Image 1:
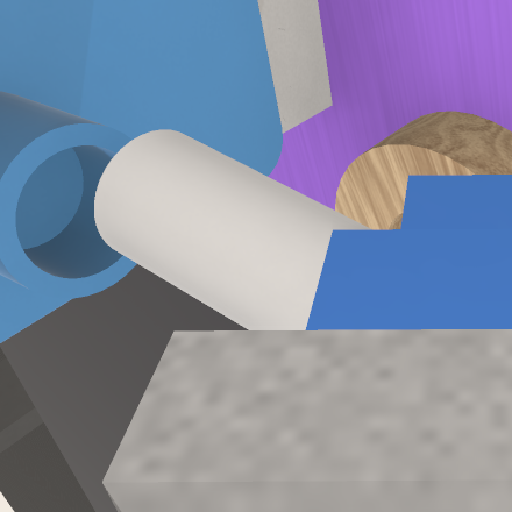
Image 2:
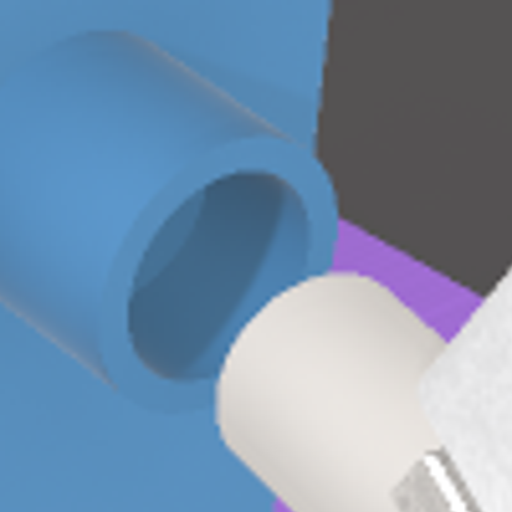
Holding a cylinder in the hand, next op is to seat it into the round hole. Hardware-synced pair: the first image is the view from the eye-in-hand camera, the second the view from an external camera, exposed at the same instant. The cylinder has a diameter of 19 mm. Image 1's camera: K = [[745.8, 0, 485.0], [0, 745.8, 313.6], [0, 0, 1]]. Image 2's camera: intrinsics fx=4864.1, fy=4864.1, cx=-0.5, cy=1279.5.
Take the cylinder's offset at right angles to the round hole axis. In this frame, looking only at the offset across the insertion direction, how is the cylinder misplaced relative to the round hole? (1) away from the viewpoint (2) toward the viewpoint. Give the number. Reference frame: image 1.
1
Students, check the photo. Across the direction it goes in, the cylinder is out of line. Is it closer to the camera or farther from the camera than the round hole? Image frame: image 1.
Farther
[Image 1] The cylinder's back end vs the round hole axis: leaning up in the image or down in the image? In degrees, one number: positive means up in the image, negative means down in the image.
-6.2
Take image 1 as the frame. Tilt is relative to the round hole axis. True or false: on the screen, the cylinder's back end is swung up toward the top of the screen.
False
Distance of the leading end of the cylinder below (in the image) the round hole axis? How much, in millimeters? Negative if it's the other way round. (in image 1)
-6.3
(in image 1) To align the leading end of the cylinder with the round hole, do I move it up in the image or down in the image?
down
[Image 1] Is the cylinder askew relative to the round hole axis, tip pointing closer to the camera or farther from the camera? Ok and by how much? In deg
5.2° closer
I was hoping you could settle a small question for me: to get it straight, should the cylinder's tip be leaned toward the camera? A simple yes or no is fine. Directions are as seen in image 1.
No
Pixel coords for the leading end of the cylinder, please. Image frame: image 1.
x=154, y=194
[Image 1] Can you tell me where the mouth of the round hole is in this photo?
x=84, y=213
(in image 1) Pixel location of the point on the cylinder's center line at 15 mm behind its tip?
x=232, y=237
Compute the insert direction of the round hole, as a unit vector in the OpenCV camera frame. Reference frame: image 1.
[-0.86, -0.33, 0.39]
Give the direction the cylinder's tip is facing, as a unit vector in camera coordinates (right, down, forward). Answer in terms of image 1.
[-0.84, -0.44, 0.31]
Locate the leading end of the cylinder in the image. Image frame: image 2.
x=312, y=374
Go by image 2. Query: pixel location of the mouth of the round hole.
x=219, y=277
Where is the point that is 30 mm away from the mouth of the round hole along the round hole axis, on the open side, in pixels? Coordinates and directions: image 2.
x=442, y=439
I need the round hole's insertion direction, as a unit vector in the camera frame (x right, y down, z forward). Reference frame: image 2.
[-0.58, -0.56, 0.58]
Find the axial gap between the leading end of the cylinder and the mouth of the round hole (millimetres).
9.6
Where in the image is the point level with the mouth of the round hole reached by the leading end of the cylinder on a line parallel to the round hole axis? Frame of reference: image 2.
x=243, y=323
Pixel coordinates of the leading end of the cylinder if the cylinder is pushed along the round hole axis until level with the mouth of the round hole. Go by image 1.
x=109, y=176
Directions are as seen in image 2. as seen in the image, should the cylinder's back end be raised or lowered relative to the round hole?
it should be raised.
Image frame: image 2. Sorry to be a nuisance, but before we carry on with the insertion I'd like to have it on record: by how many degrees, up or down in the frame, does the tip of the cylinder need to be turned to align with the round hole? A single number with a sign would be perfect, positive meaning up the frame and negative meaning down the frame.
-4.6°
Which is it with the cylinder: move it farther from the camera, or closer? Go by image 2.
Move it closer to the camera, 6.1 mm.
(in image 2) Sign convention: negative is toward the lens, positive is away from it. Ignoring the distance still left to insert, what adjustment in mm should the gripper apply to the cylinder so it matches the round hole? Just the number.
-6.1
